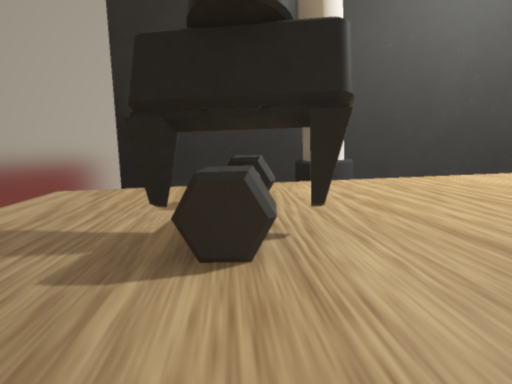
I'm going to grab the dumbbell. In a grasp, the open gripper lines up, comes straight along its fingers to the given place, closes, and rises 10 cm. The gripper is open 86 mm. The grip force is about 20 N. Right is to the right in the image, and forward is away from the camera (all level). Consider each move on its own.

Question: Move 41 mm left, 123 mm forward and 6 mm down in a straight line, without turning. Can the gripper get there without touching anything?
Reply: No

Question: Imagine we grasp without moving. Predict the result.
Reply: It swings in the fingers, since they grip too far from its center of mass.

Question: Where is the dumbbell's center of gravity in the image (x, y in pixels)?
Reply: [240, 190]

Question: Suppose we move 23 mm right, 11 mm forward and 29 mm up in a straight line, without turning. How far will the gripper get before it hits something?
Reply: All the way

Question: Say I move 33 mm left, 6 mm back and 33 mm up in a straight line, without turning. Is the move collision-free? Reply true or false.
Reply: true
